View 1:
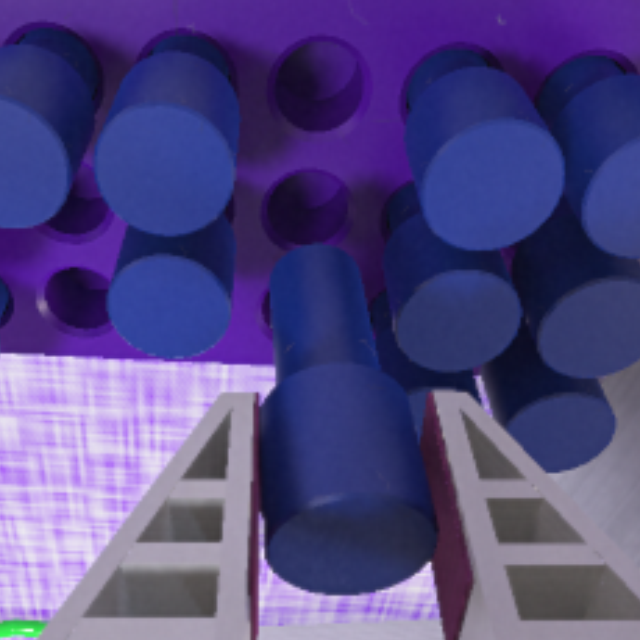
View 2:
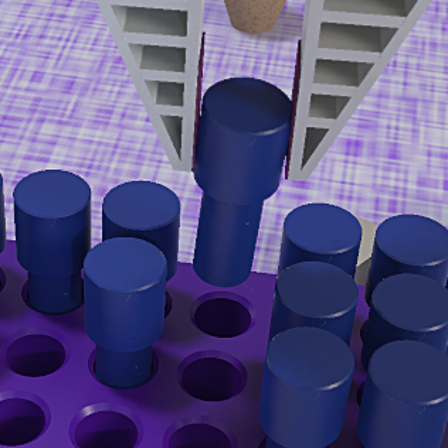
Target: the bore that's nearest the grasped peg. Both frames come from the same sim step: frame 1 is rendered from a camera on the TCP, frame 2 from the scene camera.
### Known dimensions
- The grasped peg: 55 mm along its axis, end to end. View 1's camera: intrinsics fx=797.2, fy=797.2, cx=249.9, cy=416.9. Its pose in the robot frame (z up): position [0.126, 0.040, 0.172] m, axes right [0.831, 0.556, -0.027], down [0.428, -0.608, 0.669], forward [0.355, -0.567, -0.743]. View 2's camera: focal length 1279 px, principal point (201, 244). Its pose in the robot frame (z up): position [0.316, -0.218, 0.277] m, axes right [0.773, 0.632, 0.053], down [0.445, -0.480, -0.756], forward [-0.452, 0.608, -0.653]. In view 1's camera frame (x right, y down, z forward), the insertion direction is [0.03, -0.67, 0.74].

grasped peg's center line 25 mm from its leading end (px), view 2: (232, 199)
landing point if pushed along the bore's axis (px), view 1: (308, 186)
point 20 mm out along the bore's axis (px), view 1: (310, 265)
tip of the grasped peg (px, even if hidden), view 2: (221, 269)
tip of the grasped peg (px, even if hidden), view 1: (313, 277)
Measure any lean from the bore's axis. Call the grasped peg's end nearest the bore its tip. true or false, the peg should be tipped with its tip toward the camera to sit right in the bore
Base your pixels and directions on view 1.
false
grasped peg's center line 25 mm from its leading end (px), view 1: (328, 379)
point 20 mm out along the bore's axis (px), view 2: (216, 323)
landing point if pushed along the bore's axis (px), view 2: (213, 360)
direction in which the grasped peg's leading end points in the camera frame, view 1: [-0.03, -0.72, 0.70]
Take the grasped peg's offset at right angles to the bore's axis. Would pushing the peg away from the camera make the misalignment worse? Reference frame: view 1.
No
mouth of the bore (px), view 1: (307, 213)
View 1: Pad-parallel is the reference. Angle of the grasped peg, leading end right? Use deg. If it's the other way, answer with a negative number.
-3
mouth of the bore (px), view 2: (212, 375)
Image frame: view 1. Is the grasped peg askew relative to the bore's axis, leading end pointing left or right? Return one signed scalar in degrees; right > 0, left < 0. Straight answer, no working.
-3
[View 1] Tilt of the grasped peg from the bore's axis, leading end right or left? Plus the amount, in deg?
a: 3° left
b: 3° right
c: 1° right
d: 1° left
a
